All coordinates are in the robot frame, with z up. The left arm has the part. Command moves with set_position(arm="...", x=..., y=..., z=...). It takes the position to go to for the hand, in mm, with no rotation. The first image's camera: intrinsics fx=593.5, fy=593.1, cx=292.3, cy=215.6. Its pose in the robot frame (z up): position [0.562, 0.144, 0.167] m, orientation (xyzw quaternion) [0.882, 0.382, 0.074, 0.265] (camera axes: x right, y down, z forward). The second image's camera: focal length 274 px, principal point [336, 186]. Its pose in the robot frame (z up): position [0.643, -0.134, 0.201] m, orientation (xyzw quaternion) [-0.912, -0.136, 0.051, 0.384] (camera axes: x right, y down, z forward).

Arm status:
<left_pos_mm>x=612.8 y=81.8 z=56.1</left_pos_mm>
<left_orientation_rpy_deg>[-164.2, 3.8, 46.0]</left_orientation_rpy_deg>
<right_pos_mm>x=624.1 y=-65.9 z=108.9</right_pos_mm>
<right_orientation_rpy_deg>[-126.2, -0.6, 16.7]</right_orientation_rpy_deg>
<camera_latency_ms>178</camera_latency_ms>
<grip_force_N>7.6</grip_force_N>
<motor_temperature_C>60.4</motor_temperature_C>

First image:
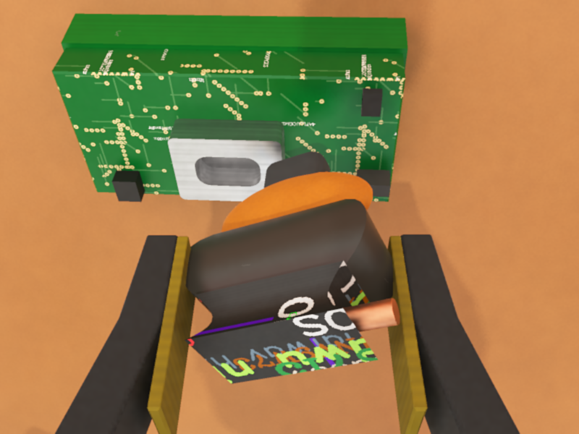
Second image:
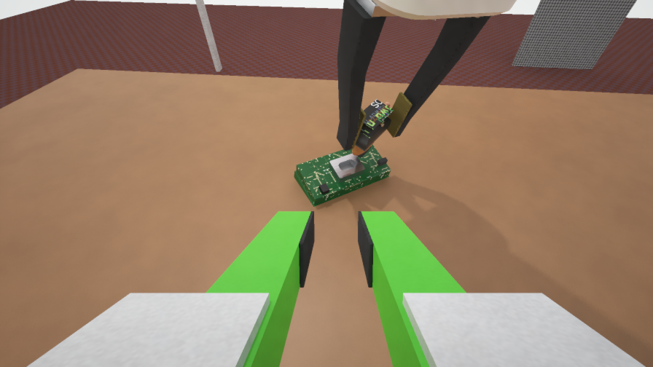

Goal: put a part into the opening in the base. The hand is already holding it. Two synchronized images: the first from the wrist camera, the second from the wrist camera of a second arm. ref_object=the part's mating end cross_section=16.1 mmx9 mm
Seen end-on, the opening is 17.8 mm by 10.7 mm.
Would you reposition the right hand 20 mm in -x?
set_position(arm="right", x=604.1, y=-65.9, z=108.9)
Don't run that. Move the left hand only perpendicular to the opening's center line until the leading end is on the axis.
set_position(arm="left", x=603.5, y=63.7, z=54.4)
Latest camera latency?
178 ms
